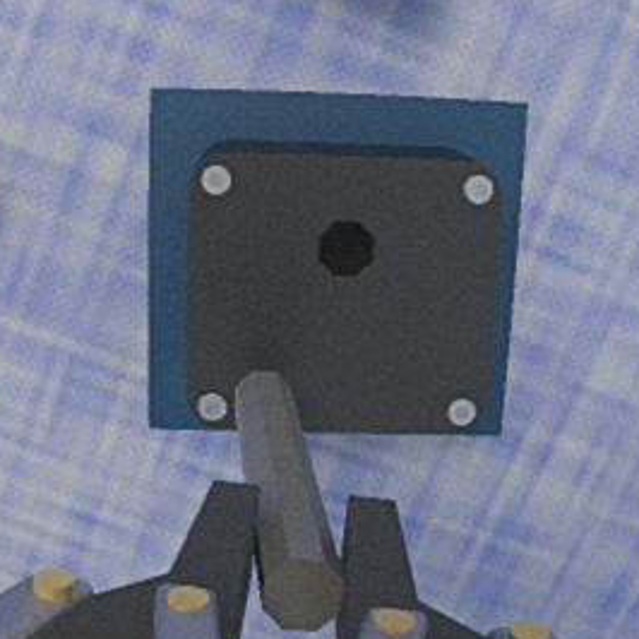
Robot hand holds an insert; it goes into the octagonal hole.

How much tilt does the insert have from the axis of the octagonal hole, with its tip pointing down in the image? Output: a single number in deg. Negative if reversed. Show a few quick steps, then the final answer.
Tip at (262, 396)
50 mm back along its center line: (284, 505)
If it were straight, that would be at (262, 503)
The difference has a component of 2.3 px down in the image
At about 5.95 px/mm, that's 2.3 / 5.95 = 0.4 mm
Its rear end leans asin(0.4 / 50) = 0° that way
Final answer: 0
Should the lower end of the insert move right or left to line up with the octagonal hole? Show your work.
Tip at (262, 396), octagonal hole at (346, 250)
Gap along the axis ≈ 12.9 mm
Pushed straight in, it lands at (262, 376)
Its miss has a component of 84.7 px left
Scale that way ≈ 4.89 px/mm
Offset = 84.7 / 4.89 = 17.3 mm
Final answer: Right
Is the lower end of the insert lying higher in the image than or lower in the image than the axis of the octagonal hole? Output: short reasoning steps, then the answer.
Tip at (262, 396), octagonal hole at (346, 250)
Gap along the axis ≈ 12.9 mm
Pushed straight in, it lands at (262, 376)
Its miss has a component of 125.4 px down in the image
Scale that way ≈ 4.74 px/mm
Offset = 125.4 / 4.74 = 26.5 mm
Final answer: Lower
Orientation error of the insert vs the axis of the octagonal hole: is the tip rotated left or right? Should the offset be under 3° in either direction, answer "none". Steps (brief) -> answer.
Tip at (262, 396)
50 mm back along its center line: (284, 505)
If it were straight, that would be at (262, 503)
The difference has a component of 22.2 px right
At about 6.57 px/mm, that's 22.2 / 6.57 = 3.4 mm
Its rear end leans asin(3.4 / 50) = 4° that way, so its tip points left
Final answer: Left
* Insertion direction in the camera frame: [-0.05, -0.26, 0.96]
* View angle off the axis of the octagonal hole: 12°
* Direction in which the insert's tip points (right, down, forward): [-0.12, -0.27, 0.96]
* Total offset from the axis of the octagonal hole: 31.6 mm
